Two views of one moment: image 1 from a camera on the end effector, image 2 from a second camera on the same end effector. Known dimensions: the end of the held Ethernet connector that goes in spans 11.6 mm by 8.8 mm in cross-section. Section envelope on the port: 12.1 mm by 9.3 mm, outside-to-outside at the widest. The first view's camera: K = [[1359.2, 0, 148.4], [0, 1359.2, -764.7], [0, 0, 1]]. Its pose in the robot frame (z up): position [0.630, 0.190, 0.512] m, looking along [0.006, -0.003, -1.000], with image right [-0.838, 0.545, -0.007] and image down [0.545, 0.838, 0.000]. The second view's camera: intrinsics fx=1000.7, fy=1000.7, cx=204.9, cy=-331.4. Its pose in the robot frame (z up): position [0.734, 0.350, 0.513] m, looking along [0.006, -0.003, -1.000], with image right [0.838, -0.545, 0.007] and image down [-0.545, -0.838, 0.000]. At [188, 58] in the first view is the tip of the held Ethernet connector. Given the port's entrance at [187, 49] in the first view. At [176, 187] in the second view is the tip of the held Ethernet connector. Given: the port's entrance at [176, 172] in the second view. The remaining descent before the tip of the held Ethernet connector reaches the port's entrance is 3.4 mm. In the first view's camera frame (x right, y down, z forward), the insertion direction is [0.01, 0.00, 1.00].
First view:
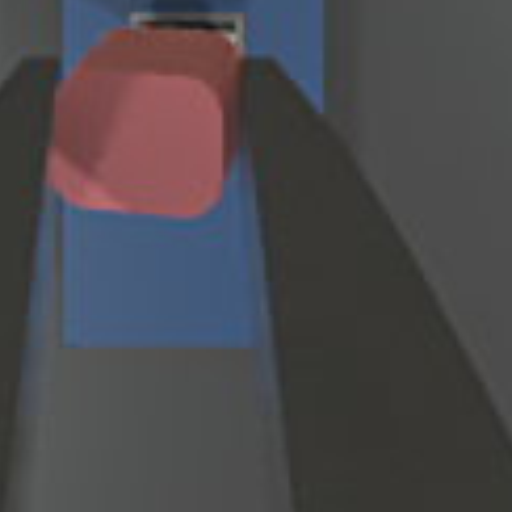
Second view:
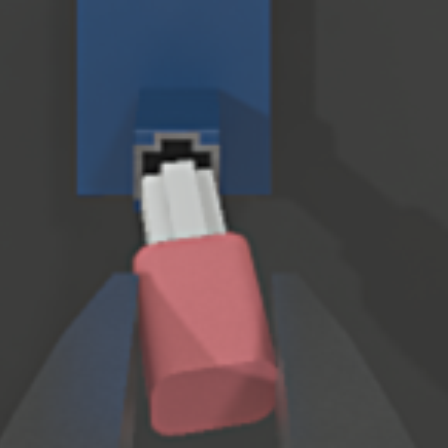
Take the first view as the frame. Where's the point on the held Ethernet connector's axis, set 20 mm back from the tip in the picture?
[161, 100]
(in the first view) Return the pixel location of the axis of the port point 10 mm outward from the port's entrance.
[189, 99]
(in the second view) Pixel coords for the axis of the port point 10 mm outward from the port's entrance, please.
[175, 202]
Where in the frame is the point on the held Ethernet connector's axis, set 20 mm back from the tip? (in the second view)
[196, 293]
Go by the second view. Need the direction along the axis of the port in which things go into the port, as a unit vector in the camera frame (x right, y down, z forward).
[-0.01, 0.00, 1.00]
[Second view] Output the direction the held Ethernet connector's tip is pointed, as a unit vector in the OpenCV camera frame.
[-0.17, -0.33, 0.93]
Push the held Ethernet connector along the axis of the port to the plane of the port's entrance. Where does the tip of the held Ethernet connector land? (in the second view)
[176, 177]
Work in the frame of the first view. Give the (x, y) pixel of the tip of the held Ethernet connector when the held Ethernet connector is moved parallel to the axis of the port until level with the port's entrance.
[187, 42]
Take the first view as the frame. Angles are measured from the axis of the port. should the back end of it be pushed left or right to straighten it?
right
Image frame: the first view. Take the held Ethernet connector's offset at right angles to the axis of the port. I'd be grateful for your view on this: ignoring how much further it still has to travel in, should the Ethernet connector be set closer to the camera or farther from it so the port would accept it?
farther
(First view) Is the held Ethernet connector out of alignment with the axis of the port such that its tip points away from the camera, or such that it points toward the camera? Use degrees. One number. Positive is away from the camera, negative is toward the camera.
20
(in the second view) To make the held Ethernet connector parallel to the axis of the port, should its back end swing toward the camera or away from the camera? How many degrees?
19° toward
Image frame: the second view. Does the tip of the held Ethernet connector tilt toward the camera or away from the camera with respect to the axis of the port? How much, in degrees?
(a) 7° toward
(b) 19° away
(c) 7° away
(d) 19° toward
d
